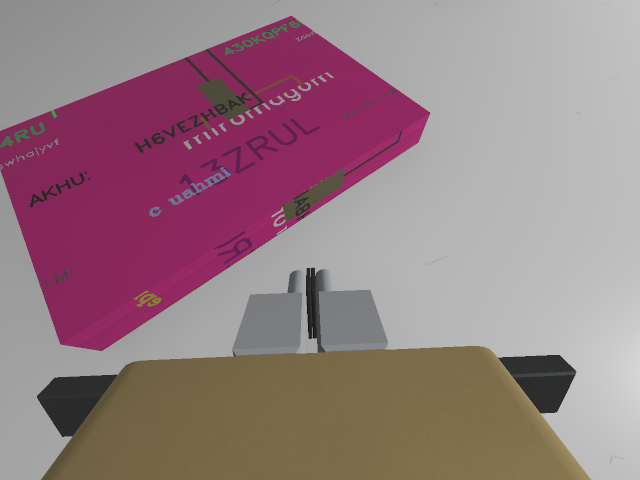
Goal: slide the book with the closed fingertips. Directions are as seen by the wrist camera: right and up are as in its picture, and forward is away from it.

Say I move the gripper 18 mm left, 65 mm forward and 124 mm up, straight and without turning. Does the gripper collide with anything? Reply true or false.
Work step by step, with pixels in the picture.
Path of the gripper's tip: (311, 291) to (285, 74)
Height above the table: 12 mm to 12 mm
After 33 mm, a finger hits the book at (284, 203).
Answer: true

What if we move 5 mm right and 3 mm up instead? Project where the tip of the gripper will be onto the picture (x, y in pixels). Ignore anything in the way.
(324, 283)

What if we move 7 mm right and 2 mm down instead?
(330, 295)
